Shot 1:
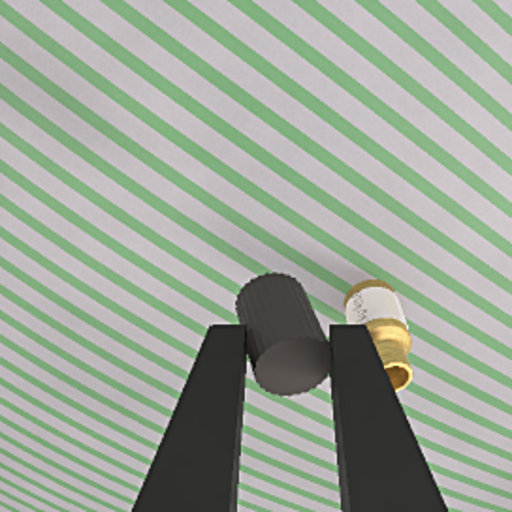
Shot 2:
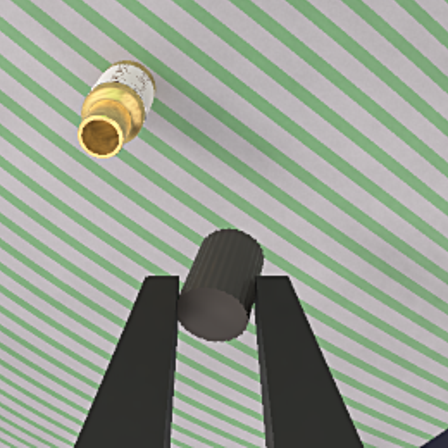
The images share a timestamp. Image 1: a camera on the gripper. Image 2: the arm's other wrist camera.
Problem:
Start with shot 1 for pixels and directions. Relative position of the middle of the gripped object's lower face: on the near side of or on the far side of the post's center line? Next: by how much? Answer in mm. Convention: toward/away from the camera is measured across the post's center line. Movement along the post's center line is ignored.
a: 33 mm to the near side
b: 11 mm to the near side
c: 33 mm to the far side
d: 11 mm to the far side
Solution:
a
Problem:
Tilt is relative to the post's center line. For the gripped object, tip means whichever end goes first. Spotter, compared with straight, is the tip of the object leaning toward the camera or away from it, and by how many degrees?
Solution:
Toward the camera, 2°
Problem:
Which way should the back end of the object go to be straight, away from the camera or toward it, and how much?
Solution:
Toward the camera, 2 degrees.
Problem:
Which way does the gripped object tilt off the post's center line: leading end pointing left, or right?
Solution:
Left
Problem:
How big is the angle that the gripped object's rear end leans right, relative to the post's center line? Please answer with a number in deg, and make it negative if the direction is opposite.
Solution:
10
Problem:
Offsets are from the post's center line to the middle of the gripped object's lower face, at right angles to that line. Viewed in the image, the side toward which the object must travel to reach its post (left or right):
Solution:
Right
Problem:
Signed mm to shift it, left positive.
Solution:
-24 mm
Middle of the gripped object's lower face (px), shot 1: (270, 301)
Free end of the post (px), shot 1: (392, 378)
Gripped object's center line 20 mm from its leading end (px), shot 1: (292, 361)
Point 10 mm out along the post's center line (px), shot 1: (400, 406)
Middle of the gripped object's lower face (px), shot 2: (231, 255)
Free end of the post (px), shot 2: (100, 137)
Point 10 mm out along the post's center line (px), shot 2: (89, 157)
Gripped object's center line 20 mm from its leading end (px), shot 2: (213, 309)
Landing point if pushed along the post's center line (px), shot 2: (232, 247)
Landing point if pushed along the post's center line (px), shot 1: (270, 293)
